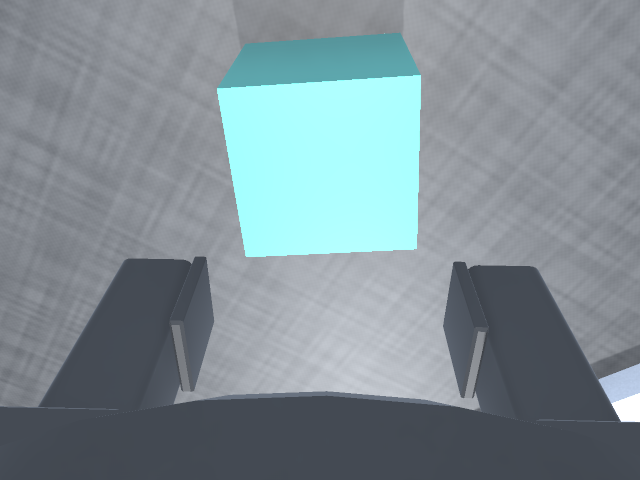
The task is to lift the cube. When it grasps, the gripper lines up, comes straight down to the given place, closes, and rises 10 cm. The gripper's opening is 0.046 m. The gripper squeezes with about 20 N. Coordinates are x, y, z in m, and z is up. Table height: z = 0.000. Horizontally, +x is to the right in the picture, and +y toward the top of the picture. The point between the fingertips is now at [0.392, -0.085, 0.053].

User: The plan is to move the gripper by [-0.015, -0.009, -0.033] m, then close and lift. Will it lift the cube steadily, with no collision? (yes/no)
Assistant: no

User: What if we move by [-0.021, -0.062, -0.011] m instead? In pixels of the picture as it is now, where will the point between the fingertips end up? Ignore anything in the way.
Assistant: [250, 447]

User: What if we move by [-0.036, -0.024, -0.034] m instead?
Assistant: [197, 284]

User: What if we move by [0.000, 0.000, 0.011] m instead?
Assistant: [328, 329]

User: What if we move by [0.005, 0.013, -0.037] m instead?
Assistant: [352, 156]

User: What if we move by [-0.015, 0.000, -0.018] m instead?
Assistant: [263, 240]
